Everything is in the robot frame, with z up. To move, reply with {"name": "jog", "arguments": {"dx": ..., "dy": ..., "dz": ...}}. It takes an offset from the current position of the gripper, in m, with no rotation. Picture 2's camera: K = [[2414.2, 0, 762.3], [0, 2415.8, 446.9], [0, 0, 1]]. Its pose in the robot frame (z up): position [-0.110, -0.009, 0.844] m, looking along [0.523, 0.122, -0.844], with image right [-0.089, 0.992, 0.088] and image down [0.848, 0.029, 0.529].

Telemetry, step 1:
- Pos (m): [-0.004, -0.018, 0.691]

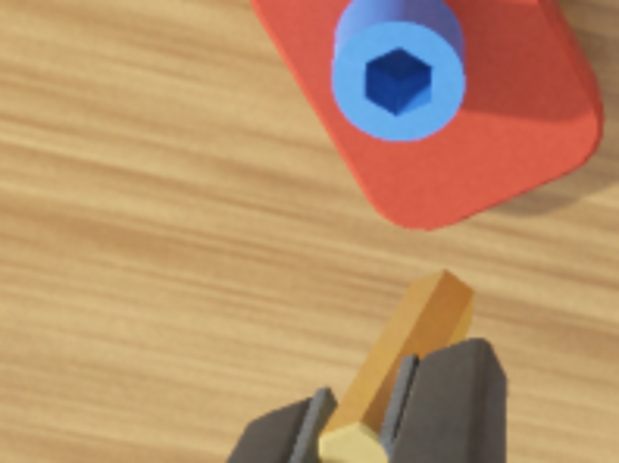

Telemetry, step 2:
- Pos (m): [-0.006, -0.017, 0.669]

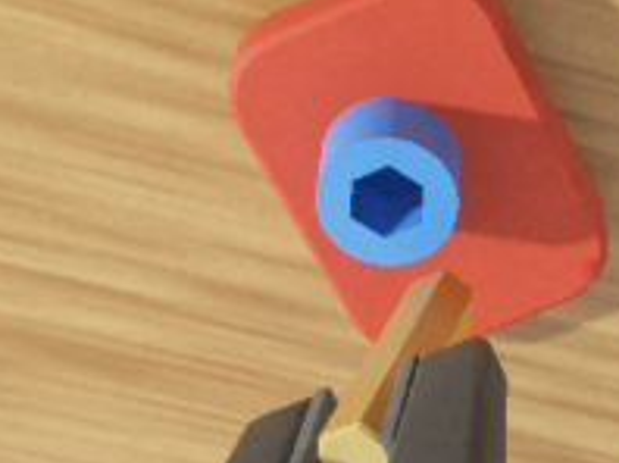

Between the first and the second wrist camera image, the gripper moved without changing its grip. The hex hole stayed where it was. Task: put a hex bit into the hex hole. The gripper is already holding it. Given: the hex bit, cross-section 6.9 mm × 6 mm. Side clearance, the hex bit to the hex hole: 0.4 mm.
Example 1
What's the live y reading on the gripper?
-0.017
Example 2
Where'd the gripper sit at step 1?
[-0.004, -0.018, 0.691]
